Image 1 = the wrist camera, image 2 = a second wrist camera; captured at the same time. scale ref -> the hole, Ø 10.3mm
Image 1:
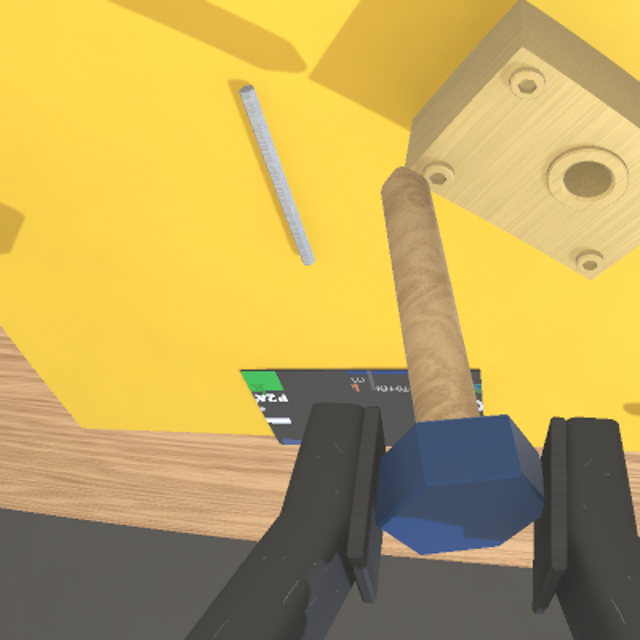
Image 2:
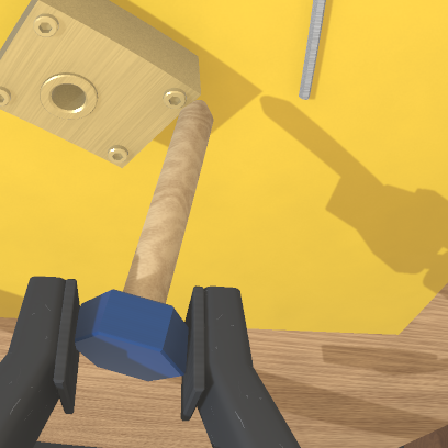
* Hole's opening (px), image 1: (587, 181)
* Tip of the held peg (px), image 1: (402, 174)
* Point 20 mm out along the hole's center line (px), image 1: (593, 249)
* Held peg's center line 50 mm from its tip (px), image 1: (435, 354)
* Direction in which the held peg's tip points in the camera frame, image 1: [-0.16, -0.84, 0.51]
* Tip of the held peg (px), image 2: (200, 105)
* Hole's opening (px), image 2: (68, 98)
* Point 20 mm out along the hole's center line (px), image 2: (58, 143)
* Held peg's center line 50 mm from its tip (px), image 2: (160, 241)
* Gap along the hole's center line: 0.6 mm
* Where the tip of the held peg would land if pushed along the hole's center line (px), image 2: (199, 103)
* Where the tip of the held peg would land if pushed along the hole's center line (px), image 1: (402, 172)
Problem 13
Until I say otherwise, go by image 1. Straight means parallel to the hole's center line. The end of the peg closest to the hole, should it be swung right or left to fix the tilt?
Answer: It should be swung right.
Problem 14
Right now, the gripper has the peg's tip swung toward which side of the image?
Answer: Left
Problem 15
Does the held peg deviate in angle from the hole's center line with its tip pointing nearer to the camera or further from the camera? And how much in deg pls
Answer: Further, 3 deg
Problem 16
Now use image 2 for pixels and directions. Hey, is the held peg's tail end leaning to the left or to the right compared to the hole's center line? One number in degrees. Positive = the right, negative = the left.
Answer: -12
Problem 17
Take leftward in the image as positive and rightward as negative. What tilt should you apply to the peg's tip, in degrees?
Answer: 12°
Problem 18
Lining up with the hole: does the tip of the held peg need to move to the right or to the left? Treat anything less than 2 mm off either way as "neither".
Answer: Left
